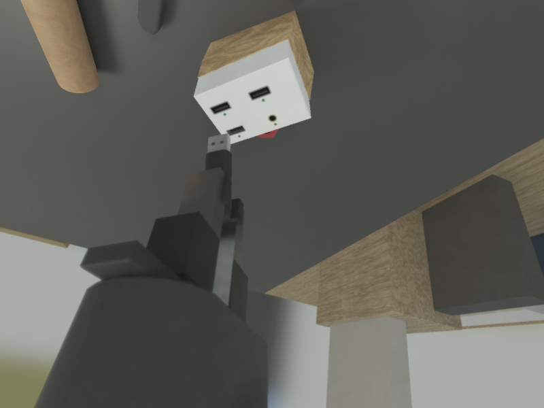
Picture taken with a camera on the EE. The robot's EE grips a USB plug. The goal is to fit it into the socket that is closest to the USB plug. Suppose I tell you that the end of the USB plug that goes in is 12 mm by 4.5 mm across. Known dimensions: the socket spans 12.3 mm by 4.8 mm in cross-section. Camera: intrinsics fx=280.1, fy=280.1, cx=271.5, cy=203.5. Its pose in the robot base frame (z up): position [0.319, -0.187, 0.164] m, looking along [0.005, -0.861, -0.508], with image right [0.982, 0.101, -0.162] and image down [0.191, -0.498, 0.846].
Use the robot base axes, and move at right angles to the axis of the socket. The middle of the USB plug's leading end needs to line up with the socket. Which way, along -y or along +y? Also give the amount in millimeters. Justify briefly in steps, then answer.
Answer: Move right ≈ -2.3 mm, along [0.97, -0.18, -0.13]
Move to the far side ≈ 1.9 mm, along [-0.17, -0.98, 0.11]
y: -2.3 × -0.18 + 1.9 × -0.98 = -1.4 mm
So: -y, 1.4 mm
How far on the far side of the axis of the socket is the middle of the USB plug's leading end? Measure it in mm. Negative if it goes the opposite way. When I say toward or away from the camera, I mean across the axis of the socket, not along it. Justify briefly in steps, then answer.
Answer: Tip at (219,137), socket at (220,107)
Gap along the axis ≈ 28.6 mm
Pushed straight in, it lands at (224,106)
Its miss has a component of 2.4 px to the near side
Scale that way ≈ 1.3 px/mm
Offset = 2.4 / 1.3 = 1.8 mm
So: -1.8
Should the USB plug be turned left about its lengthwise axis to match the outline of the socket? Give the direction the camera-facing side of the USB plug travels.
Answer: yes
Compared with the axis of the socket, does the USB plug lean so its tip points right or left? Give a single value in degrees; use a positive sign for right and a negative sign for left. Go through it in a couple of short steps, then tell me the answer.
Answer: Tip at (219,137)
10 mm back along its center line: (218,151)
If it were straight, that would be at (217,149)
The difference has a component of 1.9 px right
At about 1.83 px/mm, that's 1.9 / 1.83 = 1.0 mm
Its back end leans asin(1.0 / 10) = 6° that way, so its tip points left
So: -6
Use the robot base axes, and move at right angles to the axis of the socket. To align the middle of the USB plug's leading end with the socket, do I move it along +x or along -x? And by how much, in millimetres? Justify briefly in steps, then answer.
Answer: Move right ≈ -2.3 mm, along [0.97, -0.18, -0.13]
Move to the far side ≈ 1.9 mm, along [-0.17, -0.98, 0.11]
x: -2.3 × 0.97 + 1.9 × -0.17 = -2.6 mm
So: -x, 2.6 mm
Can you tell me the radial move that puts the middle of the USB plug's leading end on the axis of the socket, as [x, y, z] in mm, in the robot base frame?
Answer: [-2.5, -1.4, 0.5]
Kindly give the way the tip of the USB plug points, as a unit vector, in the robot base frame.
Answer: [-0.22, 0.08, -0.97]
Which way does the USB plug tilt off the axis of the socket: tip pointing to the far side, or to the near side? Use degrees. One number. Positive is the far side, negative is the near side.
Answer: -8
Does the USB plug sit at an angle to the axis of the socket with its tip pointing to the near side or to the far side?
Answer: near side
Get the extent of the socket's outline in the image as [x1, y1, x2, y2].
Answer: [210, 101, 230, 113]
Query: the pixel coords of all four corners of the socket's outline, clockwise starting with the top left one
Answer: (210,108), (227,101), (230,107), (214,113)
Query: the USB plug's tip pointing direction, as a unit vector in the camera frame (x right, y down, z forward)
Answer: [-0.05, -0.91, 0.42]
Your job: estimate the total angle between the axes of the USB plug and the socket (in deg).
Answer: 10°
